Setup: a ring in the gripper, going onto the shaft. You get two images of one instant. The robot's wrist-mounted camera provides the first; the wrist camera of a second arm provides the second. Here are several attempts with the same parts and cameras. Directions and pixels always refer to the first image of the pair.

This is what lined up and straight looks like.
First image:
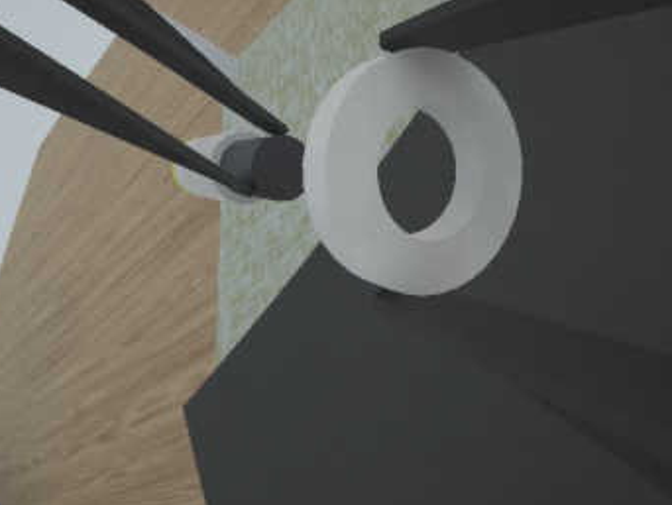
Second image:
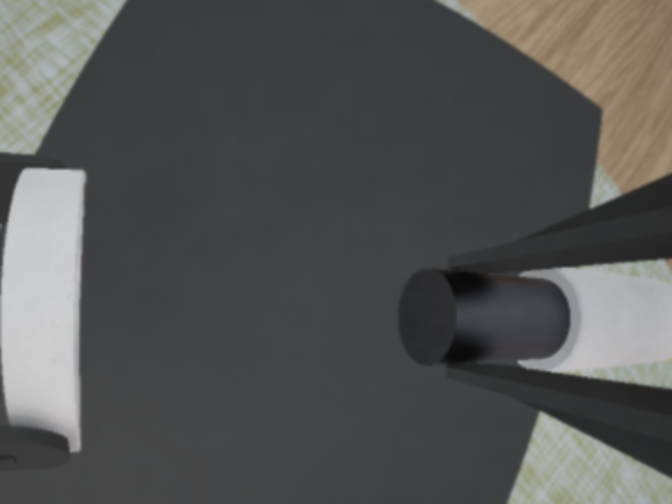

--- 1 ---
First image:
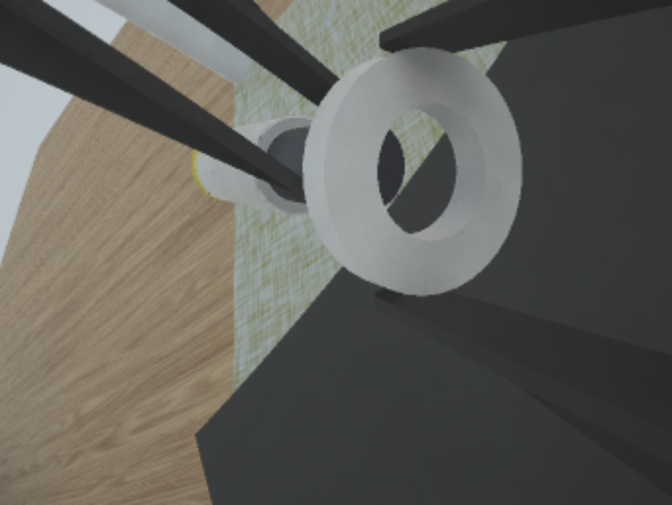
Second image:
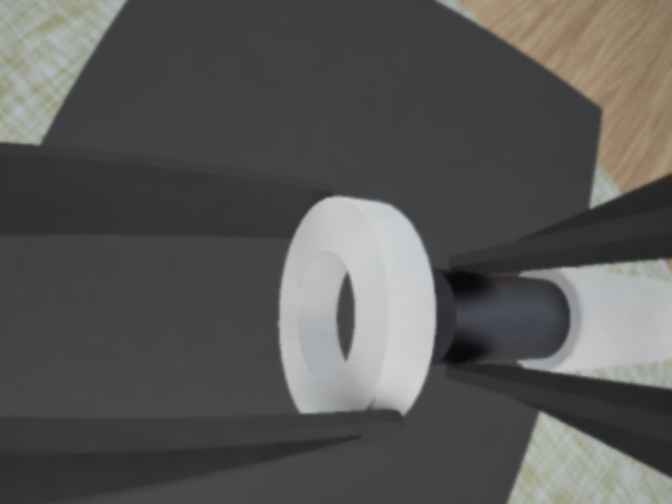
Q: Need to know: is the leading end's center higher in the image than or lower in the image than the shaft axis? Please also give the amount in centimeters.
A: Lower, 0.09 cm

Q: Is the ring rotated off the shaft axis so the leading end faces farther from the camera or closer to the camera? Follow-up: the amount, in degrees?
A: 0°

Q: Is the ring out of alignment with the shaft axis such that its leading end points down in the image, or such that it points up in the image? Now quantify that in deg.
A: 0°

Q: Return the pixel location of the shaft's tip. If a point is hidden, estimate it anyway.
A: (366, 165)

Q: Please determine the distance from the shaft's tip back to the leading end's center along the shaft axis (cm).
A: 1.35 cm

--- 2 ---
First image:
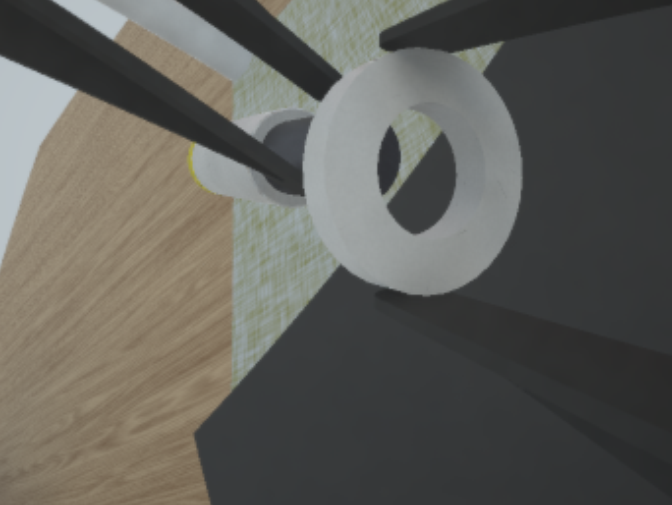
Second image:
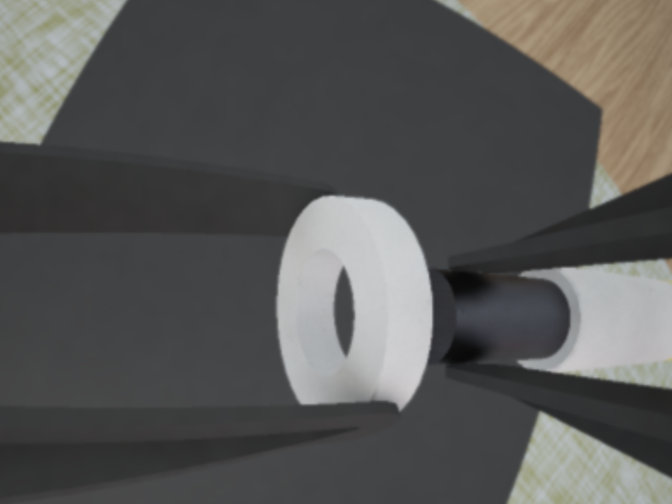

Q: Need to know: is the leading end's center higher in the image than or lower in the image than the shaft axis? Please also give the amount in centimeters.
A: Lower, 0.33 cm

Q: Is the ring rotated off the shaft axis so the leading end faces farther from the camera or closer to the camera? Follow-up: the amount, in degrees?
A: 0°

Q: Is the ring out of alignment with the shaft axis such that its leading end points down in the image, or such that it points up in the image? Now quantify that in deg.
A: Down, 3°

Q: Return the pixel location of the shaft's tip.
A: (361, 155)

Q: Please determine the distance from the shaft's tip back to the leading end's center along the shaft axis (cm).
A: 1.25 cm

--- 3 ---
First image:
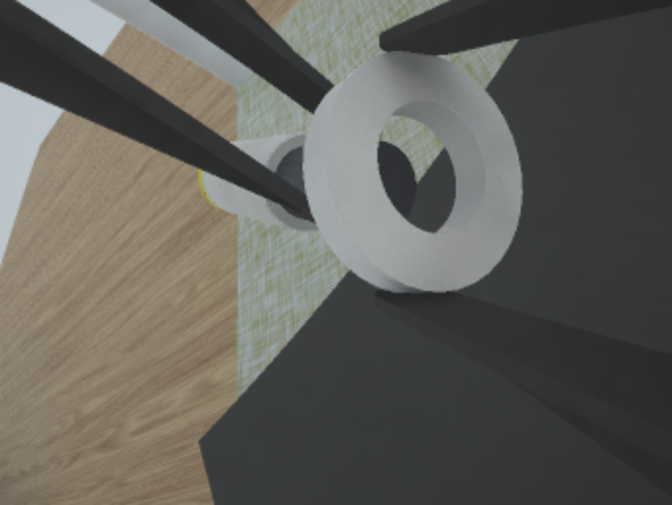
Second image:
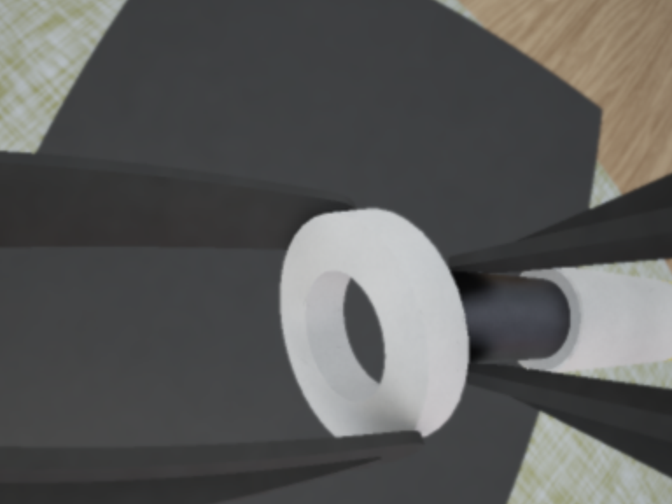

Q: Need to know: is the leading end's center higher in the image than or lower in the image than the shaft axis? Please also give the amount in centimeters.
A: Higher, 0.26 cm

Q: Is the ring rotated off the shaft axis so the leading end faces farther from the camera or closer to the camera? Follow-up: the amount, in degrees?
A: 0°

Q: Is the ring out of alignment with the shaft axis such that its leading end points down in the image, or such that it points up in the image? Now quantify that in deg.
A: Down, 14°

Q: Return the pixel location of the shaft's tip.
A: (378, 187)

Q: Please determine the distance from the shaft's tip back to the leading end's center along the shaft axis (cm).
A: 1.23 cm
